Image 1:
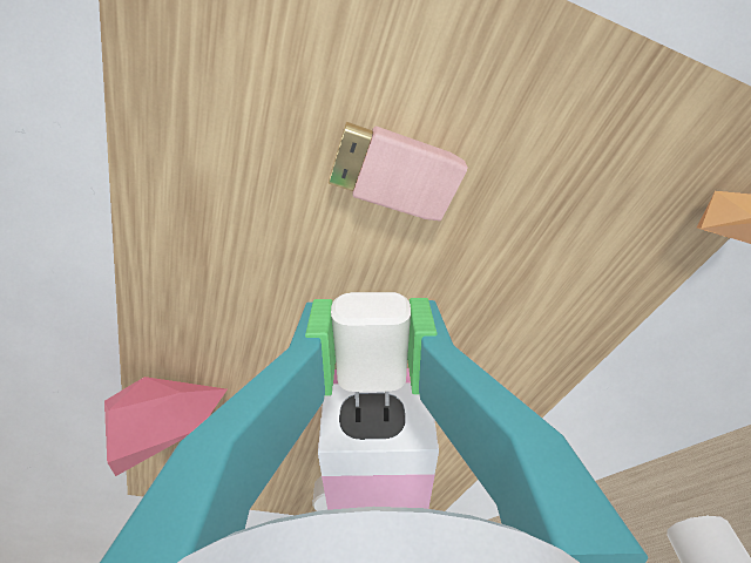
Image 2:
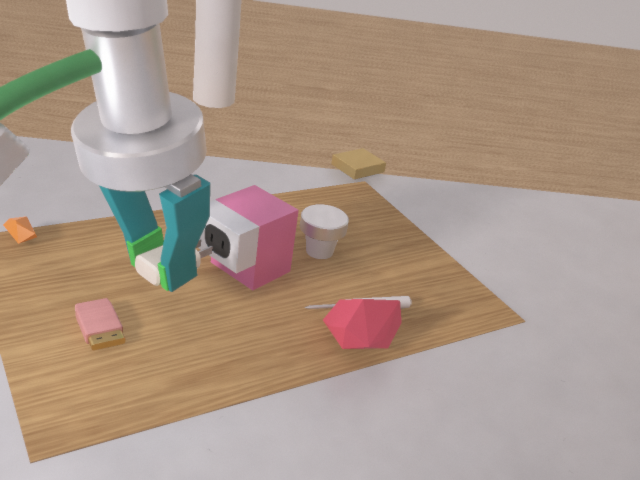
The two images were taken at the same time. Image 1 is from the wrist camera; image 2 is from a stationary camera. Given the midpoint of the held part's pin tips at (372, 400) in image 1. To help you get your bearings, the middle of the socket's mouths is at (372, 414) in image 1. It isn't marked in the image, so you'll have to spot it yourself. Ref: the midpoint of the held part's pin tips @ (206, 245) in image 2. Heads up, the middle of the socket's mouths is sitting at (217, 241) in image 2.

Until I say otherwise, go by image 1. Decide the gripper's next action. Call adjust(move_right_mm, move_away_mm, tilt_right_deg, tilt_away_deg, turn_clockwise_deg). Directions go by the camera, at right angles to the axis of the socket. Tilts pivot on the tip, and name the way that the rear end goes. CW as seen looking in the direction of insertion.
adjust(0.0, -0.1, 0, 0, 0)
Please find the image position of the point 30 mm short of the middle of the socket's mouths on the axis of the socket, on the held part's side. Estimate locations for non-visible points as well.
(371, 372)
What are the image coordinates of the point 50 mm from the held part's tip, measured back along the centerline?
(371, 317)
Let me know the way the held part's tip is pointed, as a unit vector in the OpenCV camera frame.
[0.00, 0.78, 0.63]
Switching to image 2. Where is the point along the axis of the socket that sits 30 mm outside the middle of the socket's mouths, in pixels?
(186, 254)
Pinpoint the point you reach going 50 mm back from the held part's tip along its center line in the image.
(152, 268)
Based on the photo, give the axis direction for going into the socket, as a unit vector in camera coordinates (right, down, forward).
[0.65, -0.31, 0.69]
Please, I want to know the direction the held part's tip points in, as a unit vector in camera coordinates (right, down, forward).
[0.65, -0.31, 0.69]
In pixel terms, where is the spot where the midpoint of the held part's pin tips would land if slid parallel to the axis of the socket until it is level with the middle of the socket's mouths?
(217, 241)
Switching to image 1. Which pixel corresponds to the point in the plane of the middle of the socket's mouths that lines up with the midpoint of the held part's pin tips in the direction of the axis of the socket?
(372, 414)
